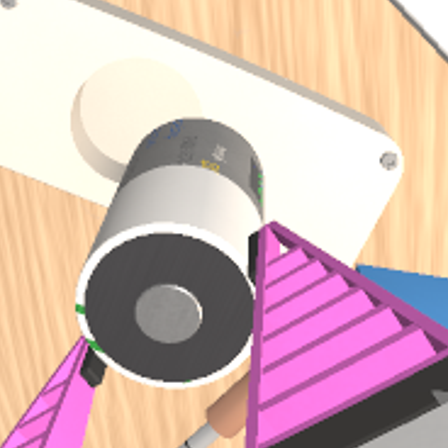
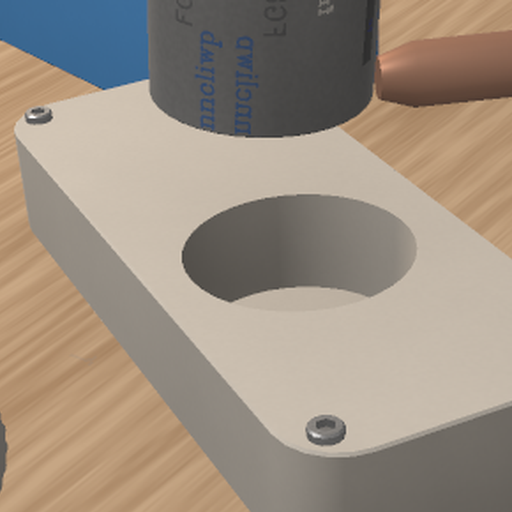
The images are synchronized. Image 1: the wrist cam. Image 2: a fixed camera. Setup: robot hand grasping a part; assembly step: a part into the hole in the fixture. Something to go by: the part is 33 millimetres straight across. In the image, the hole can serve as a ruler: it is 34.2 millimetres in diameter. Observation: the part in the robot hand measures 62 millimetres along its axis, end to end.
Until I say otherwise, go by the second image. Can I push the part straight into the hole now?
Not yet. Tilt the part's back end 4° to the left, pivoting on its tip. Move the part 4.7 mm to the right and 18.0 mm toward the viewer. Then slide it straight in.
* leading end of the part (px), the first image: x=195, y=182
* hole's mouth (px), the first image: x=136, y=123
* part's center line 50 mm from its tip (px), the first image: x=174, y=281
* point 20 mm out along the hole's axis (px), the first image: x=128, y=144
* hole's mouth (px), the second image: x=298, y=249
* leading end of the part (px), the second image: x=260, y=90
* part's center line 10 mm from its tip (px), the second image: x=262, y=23
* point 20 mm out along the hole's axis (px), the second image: x=295, y=119
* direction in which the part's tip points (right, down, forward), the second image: [0.00, 0.76, 0.65]
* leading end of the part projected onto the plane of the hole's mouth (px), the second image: x=265, y=193
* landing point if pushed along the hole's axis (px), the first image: x=196, y=162
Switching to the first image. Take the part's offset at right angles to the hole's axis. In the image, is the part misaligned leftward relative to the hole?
No
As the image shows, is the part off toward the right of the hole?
Yes
